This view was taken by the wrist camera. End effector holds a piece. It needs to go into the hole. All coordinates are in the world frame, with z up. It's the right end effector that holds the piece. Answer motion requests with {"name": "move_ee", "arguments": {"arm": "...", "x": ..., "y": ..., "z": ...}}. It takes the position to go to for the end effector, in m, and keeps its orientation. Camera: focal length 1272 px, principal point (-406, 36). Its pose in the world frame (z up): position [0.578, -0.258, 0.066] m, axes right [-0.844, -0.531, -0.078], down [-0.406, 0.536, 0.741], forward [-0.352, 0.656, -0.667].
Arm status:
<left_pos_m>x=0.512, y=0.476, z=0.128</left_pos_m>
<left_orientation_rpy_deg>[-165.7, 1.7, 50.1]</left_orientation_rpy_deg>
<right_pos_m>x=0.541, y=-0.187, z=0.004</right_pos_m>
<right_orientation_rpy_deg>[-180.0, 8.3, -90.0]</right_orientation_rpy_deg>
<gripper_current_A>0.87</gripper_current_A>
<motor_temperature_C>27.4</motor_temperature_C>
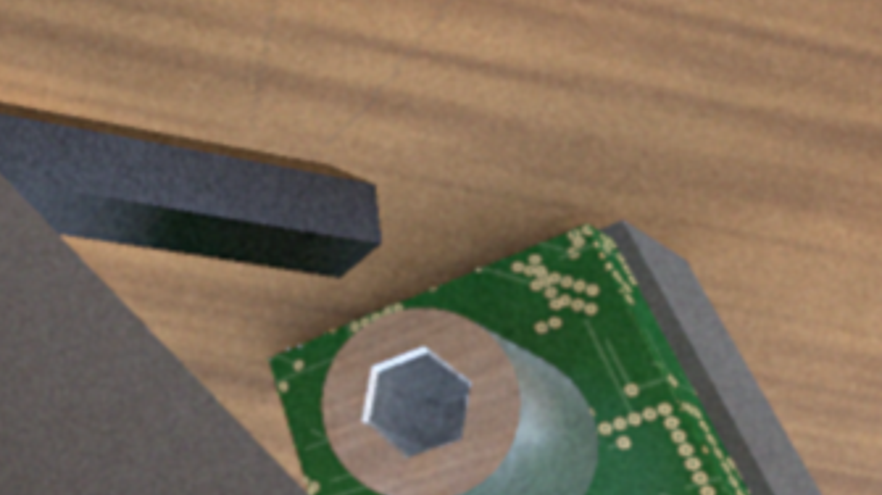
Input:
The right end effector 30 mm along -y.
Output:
{"name": "move_ee", "arguments": {"arm": "right", "x": 0.541, "y": -0.217, "z": 0.004}}
